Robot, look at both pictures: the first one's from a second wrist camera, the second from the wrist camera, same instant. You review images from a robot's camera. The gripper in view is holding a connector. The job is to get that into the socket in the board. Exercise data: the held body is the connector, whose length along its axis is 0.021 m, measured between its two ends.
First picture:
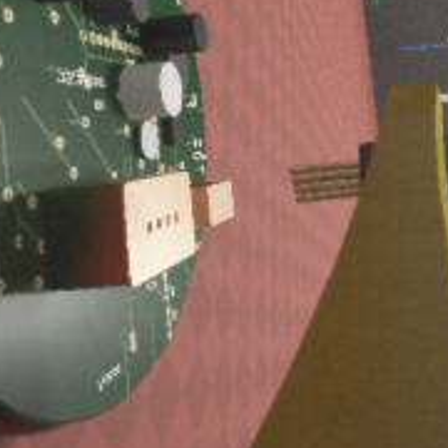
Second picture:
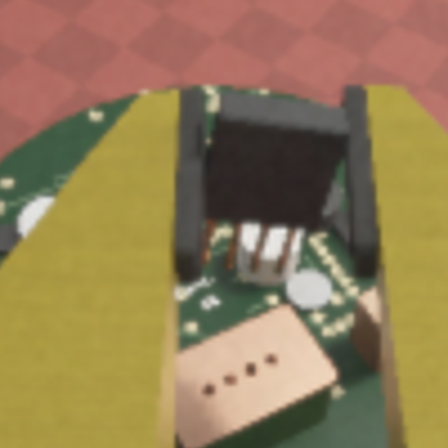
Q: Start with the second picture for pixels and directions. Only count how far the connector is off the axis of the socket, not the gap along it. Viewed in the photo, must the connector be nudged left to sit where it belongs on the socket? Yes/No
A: No
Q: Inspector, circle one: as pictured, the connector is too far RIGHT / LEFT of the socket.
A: Left
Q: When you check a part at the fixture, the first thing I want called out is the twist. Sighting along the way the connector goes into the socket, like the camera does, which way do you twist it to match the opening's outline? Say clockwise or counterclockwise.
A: counterclockwise
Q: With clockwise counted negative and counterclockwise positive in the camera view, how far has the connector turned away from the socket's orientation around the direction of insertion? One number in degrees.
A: -30.0°
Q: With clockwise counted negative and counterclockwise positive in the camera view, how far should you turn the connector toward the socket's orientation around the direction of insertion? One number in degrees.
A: +30.0°
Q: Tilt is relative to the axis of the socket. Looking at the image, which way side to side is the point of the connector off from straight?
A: Left
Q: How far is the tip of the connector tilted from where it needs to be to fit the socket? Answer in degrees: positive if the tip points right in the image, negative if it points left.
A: -6.4°
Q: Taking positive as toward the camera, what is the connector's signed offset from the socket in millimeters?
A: -2.6 mm
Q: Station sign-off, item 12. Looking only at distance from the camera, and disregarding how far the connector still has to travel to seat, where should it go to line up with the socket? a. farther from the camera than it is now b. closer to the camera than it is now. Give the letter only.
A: b
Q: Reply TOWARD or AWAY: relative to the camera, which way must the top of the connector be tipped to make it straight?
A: TOWARD
